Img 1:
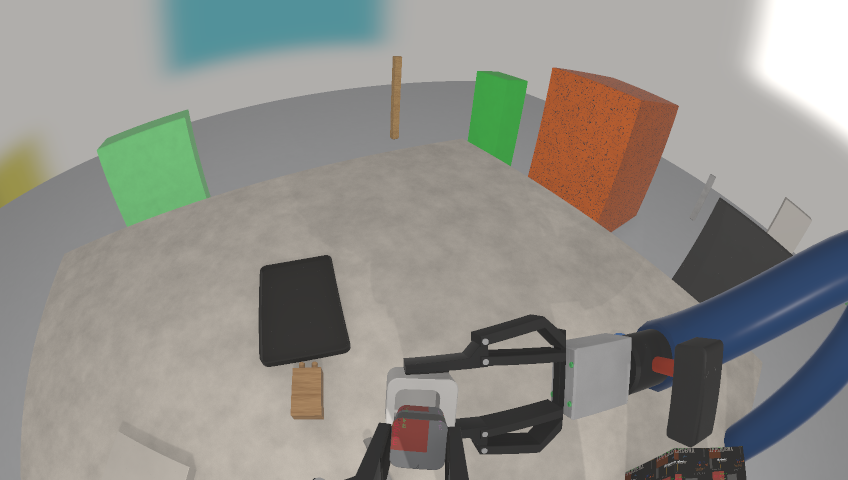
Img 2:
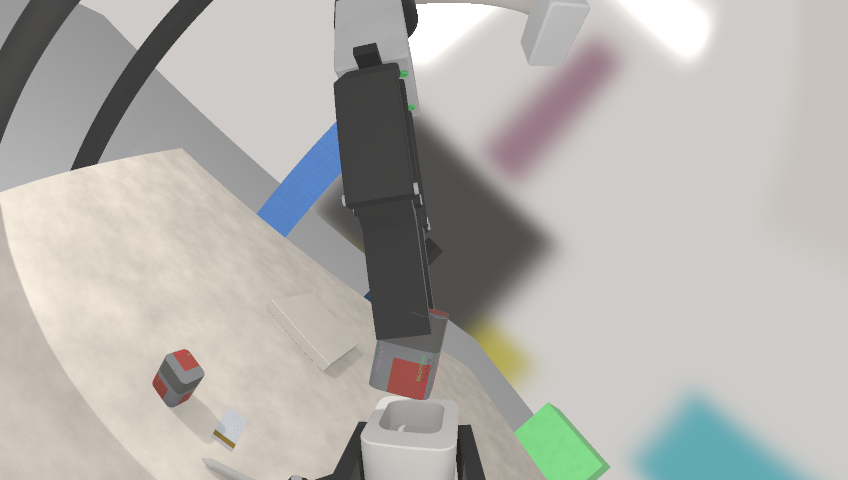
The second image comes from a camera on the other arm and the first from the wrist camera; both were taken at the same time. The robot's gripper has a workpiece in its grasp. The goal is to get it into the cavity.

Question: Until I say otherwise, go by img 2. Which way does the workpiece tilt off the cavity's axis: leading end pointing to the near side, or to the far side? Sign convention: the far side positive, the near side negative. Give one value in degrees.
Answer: -6
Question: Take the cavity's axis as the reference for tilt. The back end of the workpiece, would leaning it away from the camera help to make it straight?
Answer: No
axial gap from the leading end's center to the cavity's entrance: 17.9 mm
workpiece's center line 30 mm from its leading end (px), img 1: (418, 440)
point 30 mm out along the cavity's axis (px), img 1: (422, 428)
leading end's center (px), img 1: (419, 427)
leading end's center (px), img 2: (402, 384)
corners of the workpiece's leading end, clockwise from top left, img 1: (398, 404), (444, 407), (440, 449), (394, 445)
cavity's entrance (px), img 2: (412, 415)
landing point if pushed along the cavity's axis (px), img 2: (402, 415)
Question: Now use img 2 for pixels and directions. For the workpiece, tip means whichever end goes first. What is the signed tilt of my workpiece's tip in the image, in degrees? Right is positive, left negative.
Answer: -12°
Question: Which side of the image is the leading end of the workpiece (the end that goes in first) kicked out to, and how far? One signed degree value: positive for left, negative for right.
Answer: 12°
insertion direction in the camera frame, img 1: [-0.12, 0.14, 0.98]
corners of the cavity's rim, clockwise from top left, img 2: (390, 399), (445, 403), (440, 434), (375, 428)
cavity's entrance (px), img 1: (417, 410)
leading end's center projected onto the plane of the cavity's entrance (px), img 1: (416, 416)
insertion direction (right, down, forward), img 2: [-0.01, 1.00, 0.01]
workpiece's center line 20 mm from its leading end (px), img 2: (410, 347)
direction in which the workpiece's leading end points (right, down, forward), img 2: [-0.20, 0.97, -0.10]
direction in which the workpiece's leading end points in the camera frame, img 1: [0.00, 0.33, 0.94]
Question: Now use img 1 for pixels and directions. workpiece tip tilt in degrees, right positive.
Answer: 4
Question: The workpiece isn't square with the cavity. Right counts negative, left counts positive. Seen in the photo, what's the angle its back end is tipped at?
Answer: 4°
